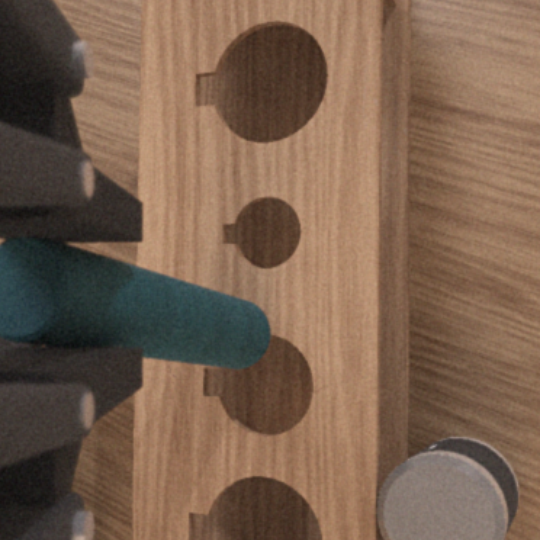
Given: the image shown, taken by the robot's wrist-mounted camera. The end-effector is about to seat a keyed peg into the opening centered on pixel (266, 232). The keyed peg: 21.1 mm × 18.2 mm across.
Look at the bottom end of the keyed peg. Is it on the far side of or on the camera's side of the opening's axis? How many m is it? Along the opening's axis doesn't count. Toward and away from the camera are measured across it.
0.0034 m to the far side

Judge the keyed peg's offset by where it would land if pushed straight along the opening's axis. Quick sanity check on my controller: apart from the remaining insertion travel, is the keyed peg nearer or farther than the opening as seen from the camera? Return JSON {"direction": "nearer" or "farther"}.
{"direction": "farther"}

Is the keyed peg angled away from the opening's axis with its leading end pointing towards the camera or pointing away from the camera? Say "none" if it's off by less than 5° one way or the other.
none

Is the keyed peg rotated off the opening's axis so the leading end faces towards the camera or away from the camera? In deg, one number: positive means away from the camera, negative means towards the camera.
-1

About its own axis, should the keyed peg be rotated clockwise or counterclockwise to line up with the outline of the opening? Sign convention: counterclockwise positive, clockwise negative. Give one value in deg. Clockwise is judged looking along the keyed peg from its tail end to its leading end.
0

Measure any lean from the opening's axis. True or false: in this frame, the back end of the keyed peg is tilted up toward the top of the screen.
True

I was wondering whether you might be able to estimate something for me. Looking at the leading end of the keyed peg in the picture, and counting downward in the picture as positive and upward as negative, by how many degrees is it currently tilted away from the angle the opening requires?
+5°
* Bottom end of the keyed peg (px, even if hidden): [238, 334]
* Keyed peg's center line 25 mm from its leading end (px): [198, 325]
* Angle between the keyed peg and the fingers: 18°
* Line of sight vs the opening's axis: 21°
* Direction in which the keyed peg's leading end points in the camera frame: [0.45, 0.12, 0.89]
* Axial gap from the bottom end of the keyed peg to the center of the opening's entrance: 0.0009 m
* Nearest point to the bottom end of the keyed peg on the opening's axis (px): [265, 232]
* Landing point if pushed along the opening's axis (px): [240, 334]
